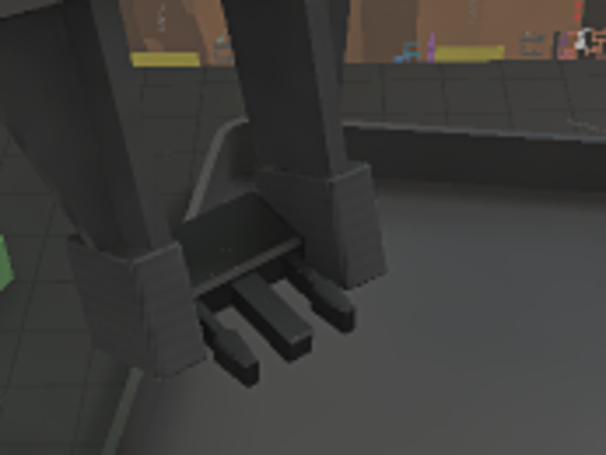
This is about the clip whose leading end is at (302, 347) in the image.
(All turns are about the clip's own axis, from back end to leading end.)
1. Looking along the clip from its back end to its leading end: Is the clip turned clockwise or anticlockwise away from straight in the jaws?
Clockwise

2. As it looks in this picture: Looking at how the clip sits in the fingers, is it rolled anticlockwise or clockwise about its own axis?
Anticlockwise

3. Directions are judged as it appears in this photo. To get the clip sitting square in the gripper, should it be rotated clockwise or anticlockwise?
Clockwise
